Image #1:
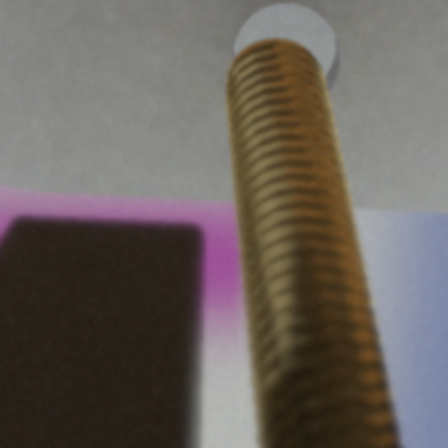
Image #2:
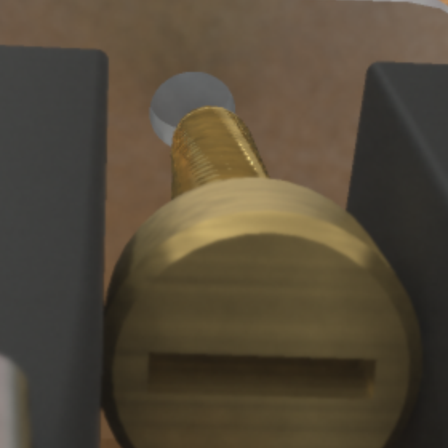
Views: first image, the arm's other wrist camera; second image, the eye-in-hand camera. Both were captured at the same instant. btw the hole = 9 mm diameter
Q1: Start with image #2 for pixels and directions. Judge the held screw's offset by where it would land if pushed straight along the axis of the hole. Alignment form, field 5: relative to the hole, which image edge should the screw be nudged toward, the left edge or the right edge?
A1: Left edge

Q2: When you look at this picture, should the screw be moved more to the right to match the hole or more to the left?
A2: left

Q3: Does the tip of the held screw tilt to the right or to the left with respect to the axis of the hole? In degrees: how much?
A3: right, 0.2°

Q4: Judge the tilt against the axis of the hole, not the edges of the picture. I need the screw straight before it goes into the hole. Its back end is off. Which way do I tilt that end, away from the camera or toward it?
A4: Away from the camera.
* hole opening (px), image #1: (286, 59)
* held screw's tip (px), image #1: (274, 82)
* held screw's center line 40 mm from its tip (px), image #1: (330, 445)
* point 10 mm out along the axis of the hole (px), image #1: (290, 88)
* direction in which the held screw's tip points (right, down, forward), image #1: [-0.11, -0.70, 0.71]
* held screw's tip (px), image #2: (211, 145)
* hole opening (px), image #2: (192, 112)
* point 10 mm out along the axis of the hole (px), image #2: (201, 153)
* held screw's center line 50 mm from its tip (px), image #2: (250, 324)
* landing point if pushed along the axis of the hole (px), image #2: (203, 112)
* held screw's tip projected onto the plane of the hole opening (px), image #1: (272, 59)
